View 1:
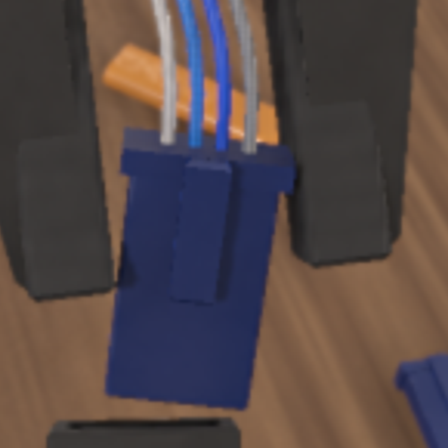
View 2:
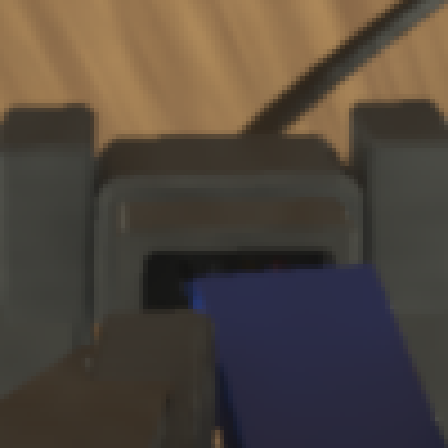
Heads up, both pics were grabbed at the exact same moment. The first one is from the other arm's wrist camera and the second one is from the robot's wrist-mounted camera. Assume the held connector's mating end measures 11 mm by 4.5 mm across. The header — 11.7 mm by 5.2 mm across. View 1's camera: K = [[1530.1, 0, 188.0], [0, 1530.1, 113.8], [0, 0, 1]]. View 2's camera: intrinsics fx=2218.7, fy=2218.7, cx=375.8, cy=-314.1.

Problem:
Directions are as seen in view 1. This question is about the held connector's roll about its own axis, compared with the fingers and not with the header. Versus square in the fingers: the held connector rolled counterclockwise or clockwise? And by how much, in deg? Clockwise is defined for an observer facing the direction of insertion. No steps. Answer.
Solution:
5° clockwise

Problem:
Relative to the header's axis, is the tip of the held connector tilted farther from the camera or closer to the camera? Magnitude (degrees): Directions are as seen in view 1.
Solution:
23° farther

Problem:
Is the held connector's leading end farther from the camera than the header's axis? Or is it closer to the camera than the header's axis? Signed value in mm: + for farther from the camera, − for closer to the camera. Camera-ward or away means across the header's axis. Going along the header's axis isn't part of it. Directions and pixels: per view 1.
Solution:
+0.1

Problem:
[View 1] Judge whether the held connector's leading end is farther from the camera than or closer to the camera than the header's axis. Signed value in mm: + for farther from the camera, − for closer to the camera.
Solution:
+0.1

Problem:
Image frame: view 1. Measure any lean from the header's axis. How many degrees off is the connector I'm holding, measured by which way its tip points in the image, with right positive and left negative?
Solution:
-7°

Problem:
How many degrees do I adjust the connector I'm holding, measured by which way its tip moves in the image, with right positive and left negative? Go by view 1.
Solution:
7°
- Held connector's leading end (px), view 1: [175, 391]
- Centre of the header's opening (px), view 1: [143, 423]
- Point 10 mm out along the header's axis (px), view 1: [142, 292]
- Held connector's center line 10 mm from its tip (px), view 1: [191, 272]
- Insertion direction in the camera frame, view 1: [0.02, 1.00, -0.09]
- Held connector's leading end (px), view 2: [283, 299]
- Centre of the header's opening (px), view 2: [239, 293]
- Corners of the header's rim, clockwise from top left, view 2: [142, 251], [335, 247], [335, 334], [141, 339]
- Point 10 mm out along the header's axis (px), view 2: [249, 333]
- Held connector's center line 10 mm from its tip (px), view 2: [318, 407]
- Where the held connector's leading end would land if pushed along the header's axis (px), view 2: [280, 290]
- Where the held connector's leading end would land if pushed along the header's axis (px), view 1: [176, 422]
